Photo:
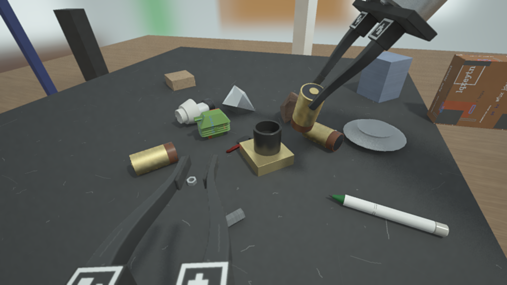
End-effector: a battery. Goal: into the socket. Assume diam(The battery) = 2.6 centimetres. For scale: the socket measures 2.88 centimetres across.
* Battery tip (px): (301, 124)
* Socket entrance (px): (267, 126)
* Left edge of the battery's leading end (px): (290, 122)
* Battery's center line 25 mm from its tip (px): (307, 109)
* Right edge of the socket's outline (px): (279, 127)
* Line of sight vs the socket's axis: 58.8 degrees
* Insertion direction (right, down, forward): [0.02, 0.82, 0.57]
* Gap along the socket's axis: 4.4 mm
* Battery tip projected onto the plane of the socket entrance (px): (301, 127)
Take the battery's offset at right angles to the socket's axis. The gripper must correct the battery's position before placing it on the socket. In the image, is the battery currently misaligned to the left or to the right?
To the right
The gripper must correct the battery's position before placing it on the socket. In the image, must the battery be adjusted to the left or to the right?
To the left
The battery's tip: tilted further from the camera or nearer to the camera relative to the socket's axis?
Further
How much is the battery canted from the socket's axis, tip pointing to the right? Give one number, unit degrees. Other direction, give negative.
-7.7
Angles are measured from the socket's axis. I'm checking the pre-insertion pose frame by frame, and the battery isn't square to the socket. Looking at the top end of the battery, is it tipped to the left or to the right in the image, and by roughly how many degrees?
To the right, about 7.7°
